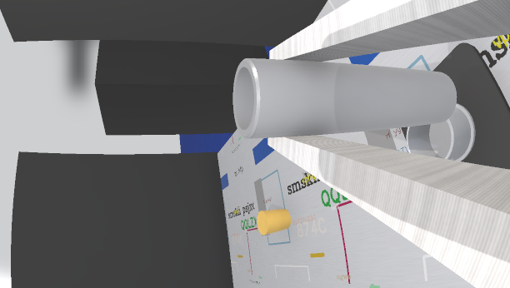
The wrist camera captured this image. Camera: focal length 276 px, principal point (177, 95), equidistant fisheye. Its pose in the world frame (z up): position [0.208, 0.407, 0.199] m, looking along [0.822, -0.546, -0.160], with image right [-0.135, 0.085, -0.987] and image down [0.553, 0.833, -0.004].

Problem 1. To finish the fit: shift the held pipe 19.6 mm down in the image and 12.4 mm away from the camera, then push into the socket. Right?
No. Tilt the held pipe's rear end 5° towards the camera, pivoting on its tip. Then make that move, and push it straight in.
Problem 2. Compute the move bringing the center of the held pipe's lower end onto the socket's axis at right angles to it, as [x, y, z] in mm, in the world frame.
[19.6, 12.6, 0.0]
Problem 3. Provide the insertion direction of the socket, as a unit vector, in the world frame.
[0.00, 0.00, -1.00]
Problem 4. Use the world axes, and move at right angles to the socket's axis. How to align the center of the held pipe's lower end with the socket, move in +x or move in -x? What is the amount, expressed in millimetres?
19.6 mm +x
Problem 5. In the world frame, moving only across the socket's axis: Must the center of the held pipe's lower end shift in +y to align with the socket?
Yes
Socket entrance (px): (428, 138)
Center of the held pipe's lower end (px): (437, 97)
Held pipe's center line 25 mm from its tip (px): (409, 97)
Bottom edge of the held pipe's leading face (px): (439, 123)
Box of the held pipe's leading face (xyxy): [419, 71, 456, 122]
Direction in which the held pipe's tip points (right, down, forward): [1.00, 0.00, 0.08]
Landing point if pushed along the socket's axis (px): (444, 97)
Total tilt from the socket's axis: 5°
